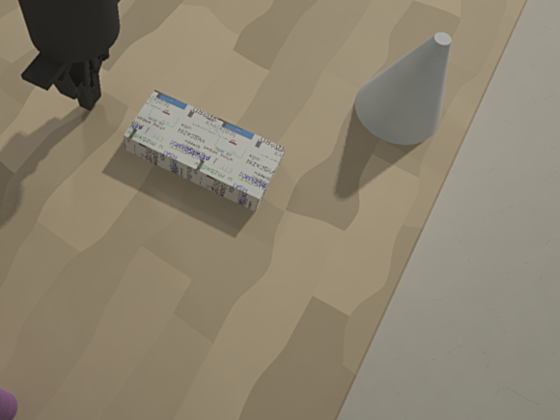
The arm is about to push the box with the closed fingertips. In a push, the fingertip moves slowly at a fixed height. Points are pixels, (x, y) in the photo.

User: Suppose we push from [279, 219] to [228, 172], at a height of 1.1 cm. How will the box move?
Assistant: It slides along with almost no turn.
